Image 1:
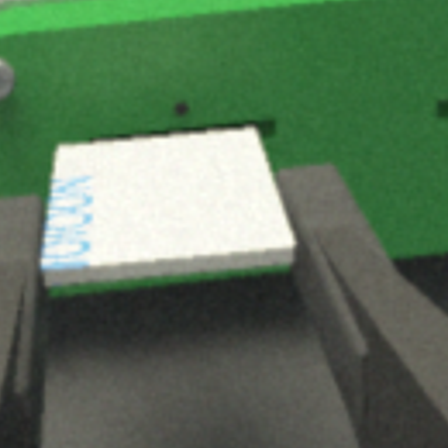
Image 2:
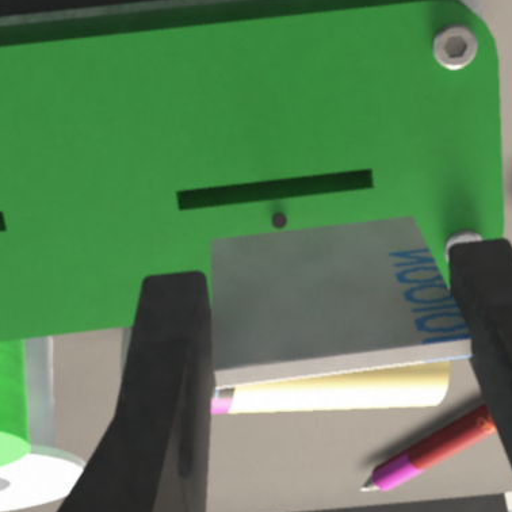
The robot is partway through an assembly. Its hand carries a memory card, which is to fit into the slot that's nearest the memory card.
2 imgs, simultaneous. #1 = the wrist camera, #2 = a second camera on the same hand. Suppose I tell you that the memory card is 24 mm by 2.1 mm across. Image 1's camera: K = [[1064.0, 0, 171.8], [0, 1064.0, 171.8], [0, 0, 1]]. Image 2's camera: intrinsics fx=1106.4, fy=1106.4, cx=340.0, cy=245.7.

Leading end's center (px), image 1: (157, 145)
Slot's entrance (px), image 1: (183, 137)
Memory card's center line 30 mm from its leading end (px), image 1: (167, 256)
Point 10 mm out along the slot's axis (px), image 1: (189, 165)
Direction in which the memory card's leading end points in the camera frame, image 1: [-0.05, -0.38, 0.92]
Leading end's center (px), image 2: (312, 235)
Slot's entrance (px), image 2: (275, 189)
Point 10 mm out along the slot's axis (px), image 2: (278, 217)
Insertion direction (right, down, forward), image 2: [-0.09, -0.38, 0.92]
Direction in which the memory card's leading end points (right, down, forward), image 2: [-0.11, -0.38, 0.92]
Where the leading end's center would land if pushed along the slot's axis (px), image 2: (307, 207)
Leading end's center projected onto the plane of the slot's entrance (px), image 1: (153, 120)

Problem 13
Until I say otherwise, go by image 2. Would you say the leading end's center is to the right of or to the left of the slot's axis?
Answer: Right

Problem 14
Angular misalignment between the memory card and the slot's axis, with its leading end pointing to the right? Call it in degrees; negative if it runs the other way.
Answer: -1

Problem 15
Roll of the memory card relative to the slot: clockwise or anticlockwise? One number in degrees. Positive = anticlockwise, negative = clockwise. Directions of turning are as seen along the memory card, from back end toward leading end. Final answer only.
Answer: -1

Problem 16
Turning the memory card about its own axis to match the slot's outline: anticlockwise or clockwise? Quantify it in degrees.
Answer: Anticlockwise, 1 degree

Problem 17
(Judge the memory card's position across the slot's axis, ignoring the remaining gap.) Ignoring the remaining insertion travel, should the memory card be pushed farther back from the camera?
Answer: No.

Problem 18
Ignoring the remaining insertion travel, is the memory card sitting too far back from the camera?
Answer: Yes.
